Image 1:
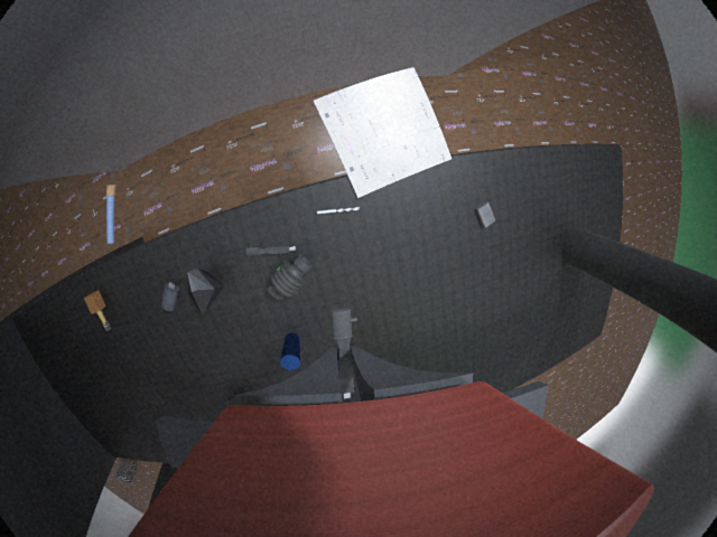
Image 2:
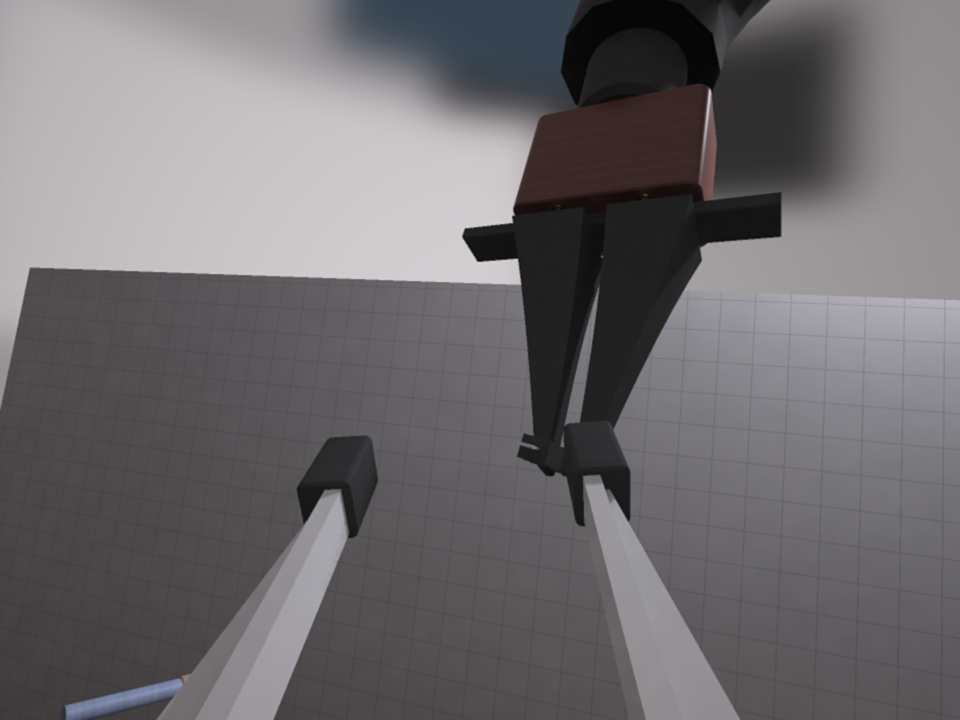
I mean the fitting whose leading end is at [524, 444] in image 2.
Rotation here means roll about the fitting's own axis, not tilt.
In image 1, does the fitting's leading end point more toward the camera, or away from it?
Away

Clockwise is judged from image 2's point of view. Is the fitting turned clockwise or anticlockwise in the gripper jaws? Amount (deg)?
10° clockwise

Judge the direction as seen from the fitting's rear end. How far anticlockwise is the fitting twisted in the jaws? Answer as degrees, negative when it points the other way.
10
